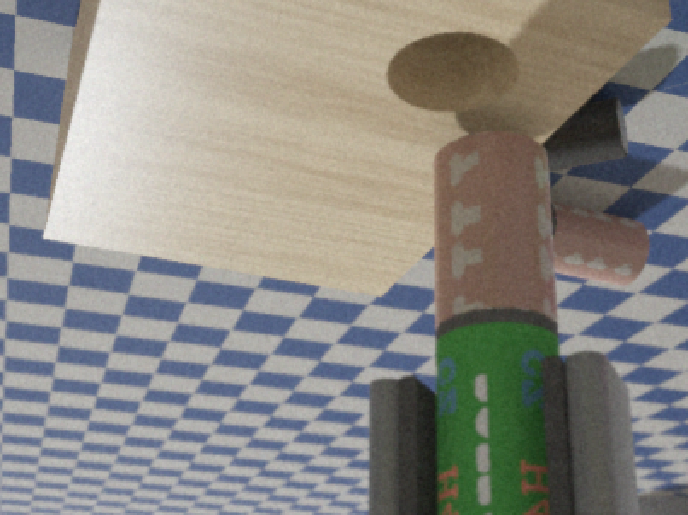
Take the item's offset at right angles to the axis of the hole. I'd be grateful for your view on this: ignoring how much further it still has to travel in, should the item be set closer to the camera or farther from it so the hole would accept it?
closer
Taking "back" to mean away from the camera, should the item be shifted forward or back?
forward
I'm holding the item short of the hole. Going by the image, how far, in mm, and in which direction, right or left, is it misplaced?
4.1 mm, right
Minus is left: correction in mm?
-4.1 mm
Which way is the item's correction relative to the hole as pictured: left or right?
Left
